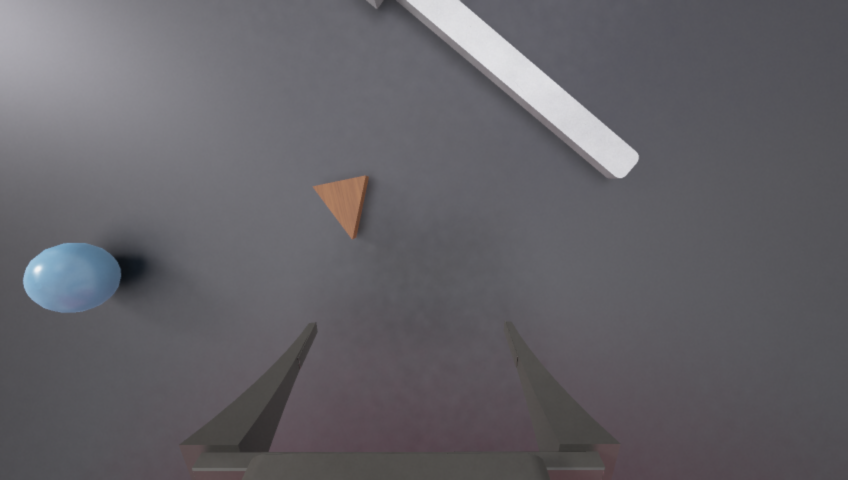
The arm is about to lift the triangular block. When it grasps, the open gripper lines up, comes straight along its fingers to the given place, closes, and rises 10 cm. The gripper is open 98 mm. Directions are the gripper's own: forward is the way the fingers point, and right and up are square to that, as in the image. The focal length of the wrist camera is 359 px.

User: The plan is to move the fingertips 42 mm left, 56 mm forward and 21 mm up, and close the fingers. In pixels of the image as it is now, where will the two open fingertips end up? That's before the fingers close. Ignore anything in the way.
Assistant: [274, 249] and [424, 247]

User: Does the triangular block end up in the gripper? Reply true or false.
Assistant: false

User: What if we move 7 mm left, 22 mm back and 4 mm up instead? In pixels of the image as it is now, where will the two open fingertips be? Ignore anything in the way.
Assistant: [288, 346] and [499, 345]

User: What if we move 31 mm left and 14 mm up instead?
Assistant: [253, 303] and [445, 302]
